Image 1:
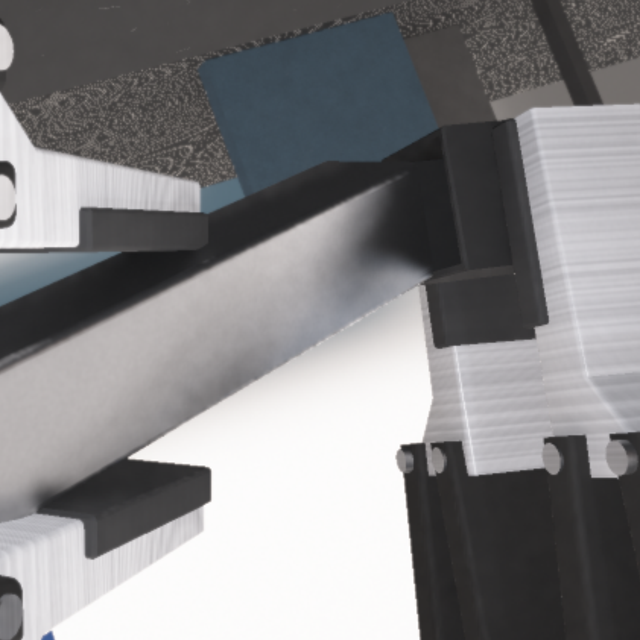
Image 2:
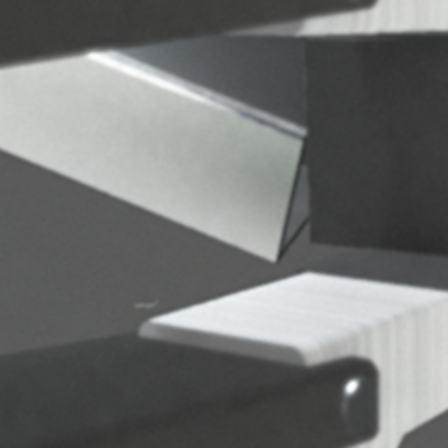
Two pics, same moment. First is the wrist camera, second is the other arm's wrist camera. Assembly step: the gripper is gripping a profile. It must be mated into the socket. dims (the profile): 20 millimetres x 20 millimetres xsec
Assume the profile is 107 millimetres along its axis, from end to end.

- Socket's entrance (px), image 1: (420, 211)
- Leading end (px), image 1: (376, 218)
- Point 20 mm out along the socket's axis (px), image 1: (306, 223)
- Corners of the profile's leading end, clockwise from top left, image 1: (320, 160), (417, 161), (434, 279), (339, 268)
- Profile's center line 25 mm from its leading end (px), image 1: (276, 269)
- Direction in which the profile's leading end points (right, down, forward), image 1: [0.75, -0.34, 0.57]
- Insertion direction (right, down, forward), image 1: [0.97, -0.11, 0.20]
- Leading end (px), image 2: (322, 159)
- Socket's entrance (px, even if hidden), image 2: (361, 127)
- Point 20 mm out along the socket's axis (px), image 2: (231, 120)
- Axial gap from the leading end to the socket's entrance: 6 mm
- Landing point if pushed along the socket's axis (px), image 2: (363, 162)
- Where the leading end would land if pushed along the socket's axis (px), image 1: (408, 214)

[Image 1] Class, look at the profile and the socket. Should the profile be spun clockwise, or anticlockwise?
anticlockwise

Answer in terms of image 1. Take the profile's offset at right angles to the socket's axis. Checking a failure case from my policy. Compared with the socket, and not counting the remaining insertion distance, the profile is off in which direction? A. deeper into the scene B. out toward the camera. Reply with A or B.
A

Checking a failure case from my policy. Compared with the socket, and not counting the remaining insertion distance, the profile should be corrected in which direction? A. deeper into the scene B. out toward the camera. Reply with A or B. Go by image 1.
B

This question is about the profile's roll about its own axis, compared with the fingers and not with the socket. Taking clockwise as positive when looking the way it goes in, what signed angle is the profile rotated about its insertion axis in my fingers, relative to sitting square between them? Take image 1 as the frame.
5°

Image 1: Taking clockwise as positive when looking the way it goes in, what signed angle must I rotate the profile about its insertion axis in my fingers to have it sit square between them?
-5°

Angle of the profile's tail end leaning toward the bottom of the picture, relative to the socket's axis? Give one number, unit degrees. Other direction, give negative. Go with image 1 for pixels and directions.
14

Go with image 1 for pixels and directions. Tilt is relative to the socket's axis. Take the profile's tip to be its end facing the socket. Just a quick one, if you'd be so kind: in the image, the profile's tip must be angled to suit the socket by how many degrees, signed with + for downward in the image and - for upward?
+14°

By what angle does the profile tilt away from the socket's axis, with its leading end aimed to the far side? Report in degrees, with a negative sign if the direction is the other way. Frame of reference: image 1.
25

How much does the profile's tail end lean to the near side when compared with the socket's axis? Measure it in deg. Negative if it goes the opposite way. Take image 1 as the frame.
25

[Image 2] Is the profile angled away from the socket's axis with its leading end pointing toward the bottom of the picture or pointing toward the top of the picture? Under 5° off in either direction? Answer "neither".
Down

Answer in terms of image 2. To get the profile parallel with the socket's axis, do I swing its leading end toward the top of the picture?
Yes
